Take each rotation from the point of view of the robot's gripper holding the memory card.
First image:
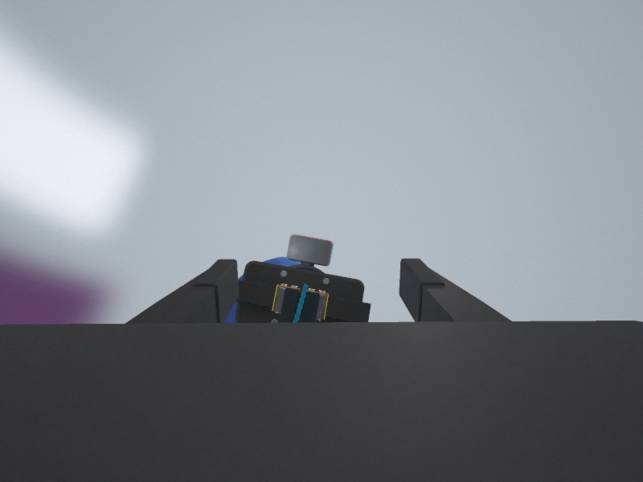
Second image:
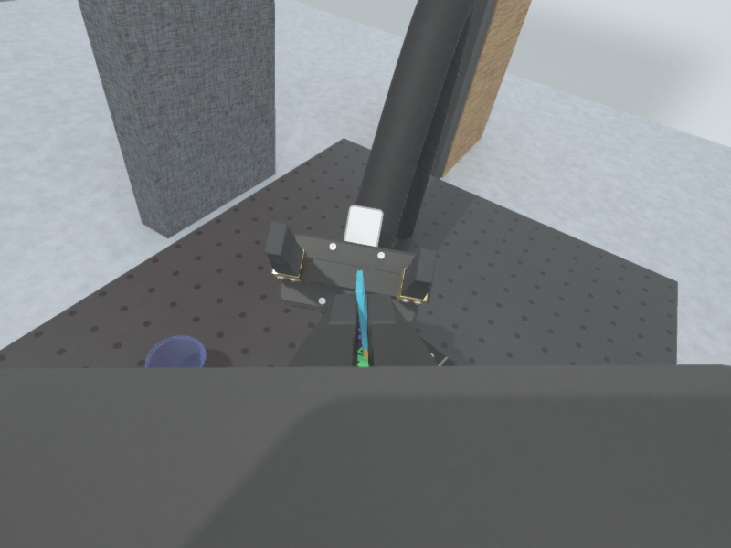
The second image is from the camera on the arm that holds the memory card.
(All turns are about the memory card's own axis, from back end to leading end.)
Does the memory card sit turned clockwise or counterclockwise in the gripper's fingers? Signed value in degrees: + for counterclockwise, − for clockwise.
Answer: 6
